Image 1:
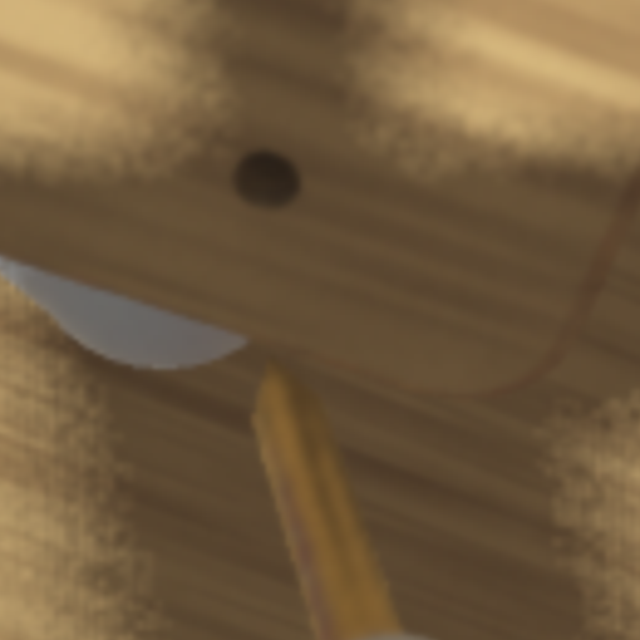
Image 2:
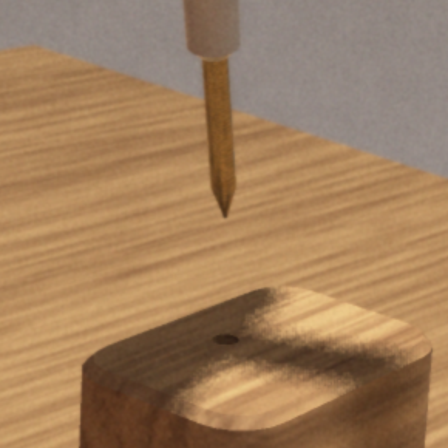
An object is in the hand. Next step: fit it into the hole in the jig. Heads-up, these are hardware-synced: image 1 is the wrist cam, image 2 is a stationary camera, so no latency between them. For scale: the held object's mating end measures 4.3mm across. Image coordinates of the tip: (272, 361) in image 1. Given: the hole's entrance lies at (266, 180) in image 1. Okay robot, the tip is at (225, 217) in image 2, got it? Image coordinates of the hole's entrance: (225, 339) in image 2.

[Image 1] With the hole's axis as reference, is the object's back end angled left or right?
Right

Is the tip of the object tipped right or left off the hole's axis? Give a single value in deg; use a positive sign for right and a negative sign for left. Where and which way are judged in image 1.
-16
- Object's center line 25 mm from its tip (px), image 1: (347, 598)
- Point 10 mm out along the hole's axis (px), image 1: (245, 252)
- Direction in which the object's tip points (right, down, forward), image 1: [-0.37, -0.47, 0.80]
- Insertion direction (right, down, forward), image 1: [-0.09, -0.49, 0.87]
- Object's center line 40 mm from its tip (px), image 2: (211, 12)
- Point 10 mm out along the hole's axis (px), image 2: (228, 285)
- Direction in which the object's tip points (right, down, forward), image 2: [-0.05, 0.87, 0.50]
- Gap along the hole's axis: 23.7 mm
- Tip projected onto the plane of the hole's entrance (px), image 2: (218, 347)
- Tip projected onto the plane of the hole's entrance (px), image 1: (318, 178)

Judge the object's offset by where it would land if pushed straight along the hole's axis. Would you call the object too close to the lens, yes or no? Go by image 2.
Yes

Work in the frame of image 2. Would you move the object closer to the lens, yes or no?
No
